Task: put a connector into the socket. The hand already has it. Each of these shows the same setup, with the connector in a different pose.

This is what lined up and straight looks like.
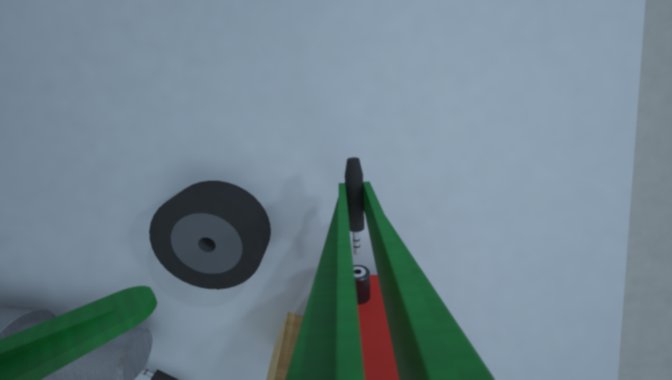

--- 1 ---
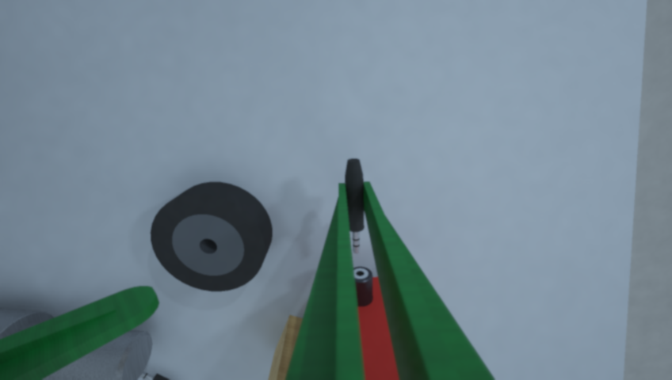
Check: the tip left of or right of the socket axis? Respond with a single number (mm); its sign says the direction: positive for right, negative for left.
-1.4

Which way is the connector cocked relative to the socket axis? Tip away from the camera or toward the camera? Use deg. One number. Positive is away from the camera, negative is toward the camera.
4

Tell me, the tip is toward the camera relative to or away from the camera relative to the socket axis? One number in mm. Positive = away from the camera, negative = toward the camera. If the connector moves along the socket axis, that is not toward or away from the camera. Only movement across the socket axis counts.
2.6
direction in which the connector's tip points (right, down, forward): [0.06, 0.91, 0.41]
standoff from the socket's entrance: 10.5 mm
